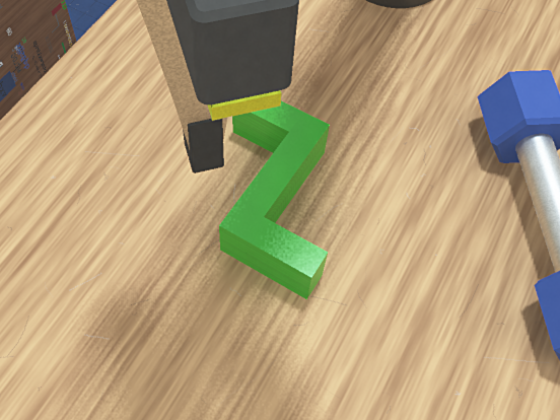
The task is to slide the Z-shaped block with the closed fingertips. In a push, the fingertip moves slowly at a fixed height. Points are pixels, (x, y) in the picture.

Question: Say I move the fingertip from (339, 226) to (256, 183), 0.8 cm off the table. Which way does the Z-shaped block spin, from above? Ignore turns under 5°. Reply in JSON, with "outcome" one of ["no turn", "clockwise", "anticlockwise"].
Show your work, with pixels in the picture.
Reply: In the picture, it goes mostly left.
The center of mass is at (275, 186). Projected to the push's height, it's at (275, 193).
The push's line passes through the center of mass.
Pushing left, through the center of mass, slides it with almost no turn.
Answer: {"outcome": "no turn"}
